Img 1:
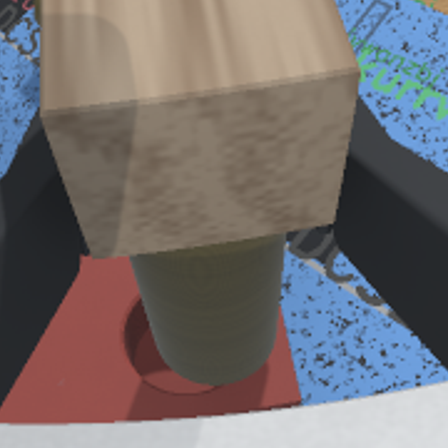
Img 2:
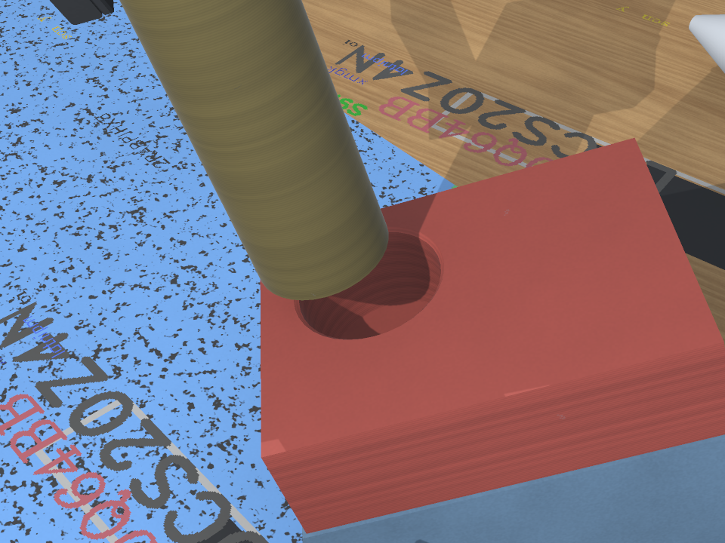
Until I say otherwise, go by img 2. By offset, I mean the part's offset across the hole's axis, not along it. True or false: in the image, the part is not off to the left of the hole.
False
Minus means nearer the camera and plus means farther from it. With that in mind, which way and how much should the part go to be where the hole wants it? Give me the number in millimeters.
-4.9 mm
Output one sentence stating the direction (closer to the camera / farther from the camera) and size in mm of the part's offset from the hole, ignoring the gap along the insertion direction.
The part is 4.9 mm farther from the camera.
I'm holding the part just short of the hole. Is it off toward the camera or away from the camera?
It's off away from the camera.
